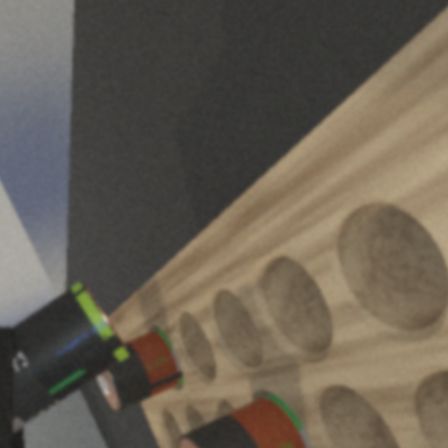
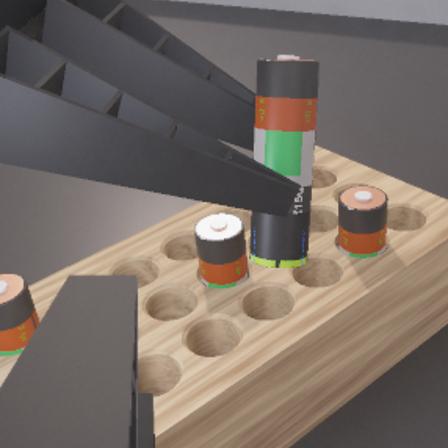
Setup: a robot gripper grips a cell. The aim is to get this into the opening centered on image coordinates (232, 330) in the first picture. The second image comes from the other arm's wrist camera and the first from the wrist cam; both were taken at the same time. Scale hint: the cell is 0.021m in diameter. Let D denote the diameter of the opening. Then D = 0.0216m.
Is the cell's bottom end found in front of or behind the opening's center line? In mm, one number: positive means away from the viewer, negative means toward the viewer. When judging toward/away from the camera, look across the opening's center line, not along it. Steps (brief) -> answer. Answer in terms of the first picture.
The first picture: tip at [106, 317], opening at [232, 330]
The second picture: tip at [278, 260], opening at [267, 300]
Let g be the gap along the axis, d the offset away from the first picture's camera, and s the offset downward in the first picture
s ≈ -14.8 mm
In the first picture it looks 25.2 mm out along the axis: 0.9 g + 0.44 d + 0.02 s = 25.2
In the second picture it looks 5.0 mm across the axis (right is positive): 0.8 d - 0.59 s = 5.0
Solving: g = 30.6 mm, d = -4.7 mm
So: -4.7

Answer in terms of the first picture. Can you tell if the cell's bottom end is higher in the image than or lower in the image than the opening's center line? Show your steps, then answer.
Tip at [106, 317], opening at [232, 330]
Gap along the axis ≈ 30.9 mm
Pushed straight in, it lands at [216, 273]
Its miss has a component of 59.1 px toward the top of the picture
Scale that way ≈ 3.98 px/mm
Offset = 59.1 / 3.98 = 14.8 mm
So: higher

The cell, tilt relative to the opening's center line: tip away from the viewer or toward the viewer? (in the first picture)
toward

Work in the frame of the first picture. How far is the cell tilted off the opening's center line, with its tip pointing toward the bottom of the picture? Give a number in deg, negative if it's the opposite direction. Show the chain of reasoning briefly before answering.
Tip at [106, 317]
20 mm back along its center line: [35, 364]
If it were straight, that would be at [26, 348]
The difference has a component of 16.9 px toward the bottom of the picture
At about 4.33 px/mm, that's 16.9 / 4.33 = 3.9 mm
Its back end leans asin(3.9 / 20) = 11° that way, so its tip points toward the top of the picture
So: -11
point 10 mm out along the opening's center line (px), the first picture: [199, 345]
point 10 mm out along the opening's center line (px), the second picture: [266, 281]
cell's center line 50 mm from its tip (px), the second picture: [285, 120]
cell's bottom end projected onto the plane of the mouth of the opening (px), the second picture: [282, 323]
